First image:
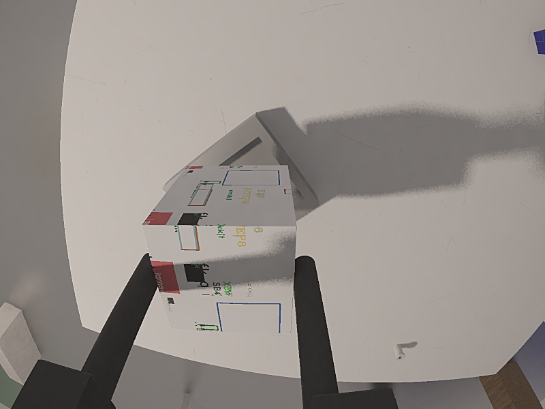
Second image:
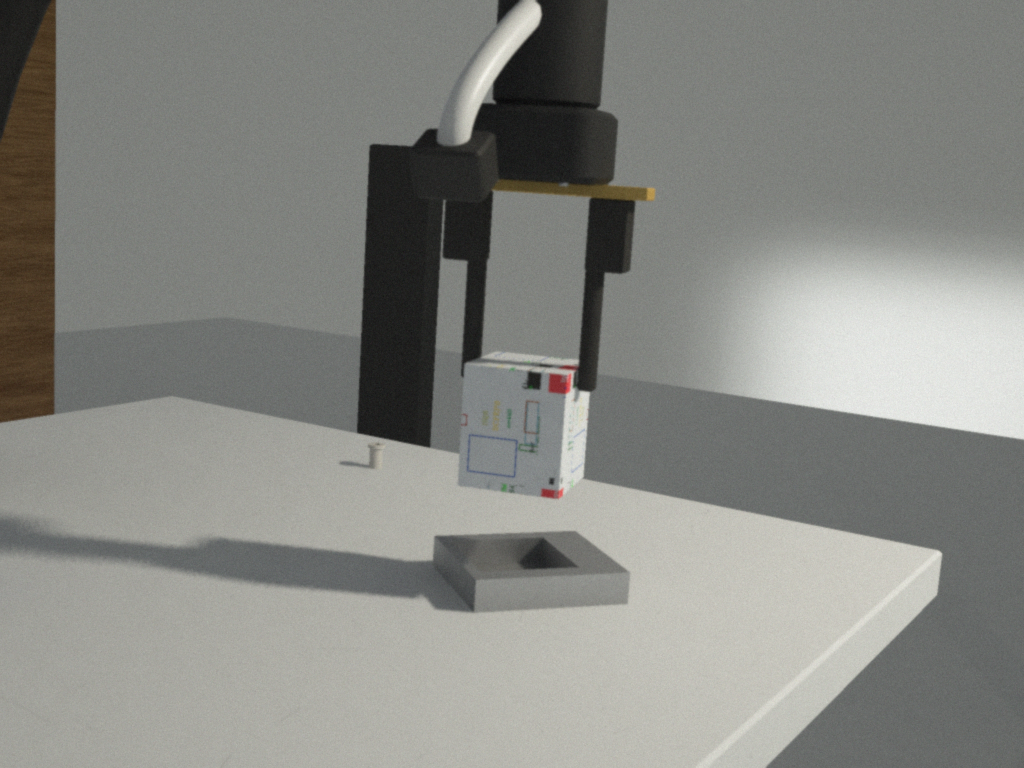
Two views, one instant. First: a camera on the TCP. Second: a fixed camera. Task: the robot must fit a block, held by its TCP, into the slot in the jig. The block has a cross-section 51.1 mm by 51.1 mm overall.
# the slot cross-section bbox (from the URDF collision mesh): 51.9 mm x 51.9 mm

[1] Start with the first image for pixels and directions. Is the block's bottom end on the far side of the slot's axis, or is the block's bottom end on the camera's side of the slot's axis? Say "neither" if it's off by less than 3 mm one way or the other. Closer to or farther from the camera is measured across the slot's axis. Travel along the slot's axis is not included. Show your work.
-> The first image: leading end at (238,211), slot at (250,190)
The second image: leading end at (522,481), slot at (513,553)
Let g be the gap along the axis, d the offset away from the first image's camera, and s the offset to the right in the first image
s ≈ -4.4 mm
In the first image it looks 12.0 mm out along the axis: 0.4 g + 0.92 d + 0.03 s = 12.0
In the second image it looks 36.3 mm out along the axis: 0.96 g + 0.26 d + 0.14 s = 36.3
Solving: g = 39.5 mm, d = -4.0 mm
=> camera's side
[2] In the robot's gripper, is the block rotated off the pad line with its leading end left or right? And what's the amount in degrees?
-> 0°
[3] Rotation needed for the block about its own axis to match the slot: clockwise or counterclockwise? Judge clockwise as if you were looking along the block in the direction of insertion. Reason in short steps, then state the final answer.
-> Across its leading end, its midline runs from (192,211) to (286,211)
Matched to the slot, that would run from (203,234) to (277,185)
So it's rolled about 36° clockwise
=> counterclockwise
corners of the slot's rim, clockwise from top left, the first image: (196,182), (258,136), (304,198), (243,237)
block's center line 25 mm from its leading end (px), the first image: (233,235)
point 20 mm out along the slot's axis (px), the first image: (248,203)
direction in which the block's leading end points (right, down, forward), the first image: [0.00, -0.43, 0.90]
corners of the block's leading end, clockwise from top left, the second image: (457,485), (488,464), (583,477), (558,499)
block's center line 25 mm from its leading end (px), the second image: (525,432)
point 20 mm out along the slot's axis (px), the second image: (515,516)
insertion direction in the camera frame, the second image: [-0.06, 0.98, 0.17]
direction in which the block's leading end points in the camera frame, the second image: [-0.06, 0.98, 0.17]
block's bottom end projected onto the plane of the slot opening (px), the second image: (517,557)
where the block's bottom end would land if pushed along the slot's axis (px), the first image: (244,183)
